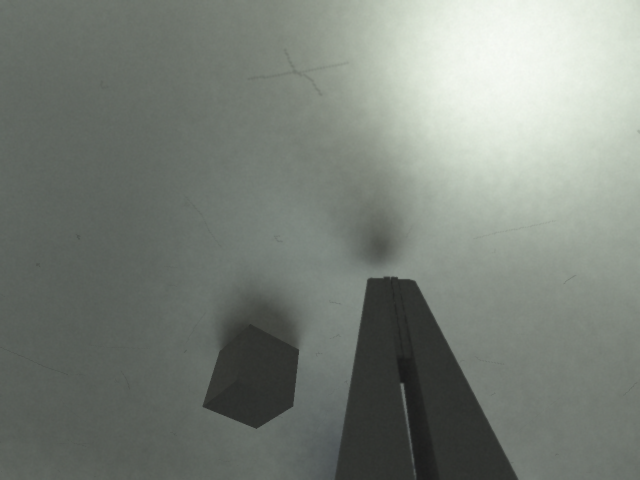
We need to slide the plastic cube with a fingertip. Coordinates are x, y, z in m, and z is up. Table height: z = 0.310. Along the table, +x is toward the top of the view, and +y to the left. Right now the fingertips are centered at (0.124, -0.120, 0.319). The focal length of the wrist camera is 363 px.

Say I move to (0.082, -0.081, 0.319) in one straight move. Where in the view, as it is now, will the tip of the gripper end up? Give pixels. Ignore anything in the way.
(260, 372)

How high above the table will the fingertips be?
0.009 m

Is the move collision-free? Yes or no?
No

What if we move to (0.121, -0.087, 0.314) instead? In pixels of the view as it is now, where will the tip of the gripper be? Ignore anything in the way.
(267, 282)

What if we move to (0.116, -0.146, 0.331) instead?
(491, 349)
